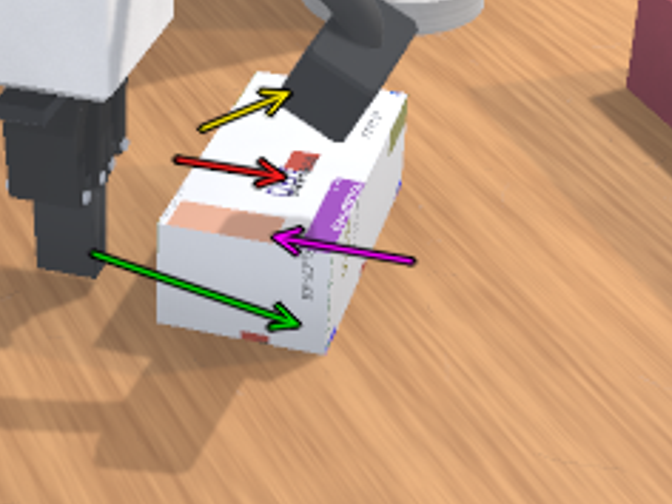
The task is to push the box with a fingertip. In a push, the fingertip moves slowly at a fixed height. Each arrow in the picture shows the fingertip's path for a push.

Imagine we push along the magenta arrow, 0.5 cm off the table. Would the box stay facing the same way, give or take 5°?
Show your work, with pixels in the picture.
The push goes from [411, 261] to [275, 237].
In the picture, it goes mostly left.
The center of mass is at [288, 202]. Projected to the push's height, it's at [286, 238].
The push's line passes through the center of mass.
Pushing left, through the center of mass, slides it with almost no turn.
Answer: Yes
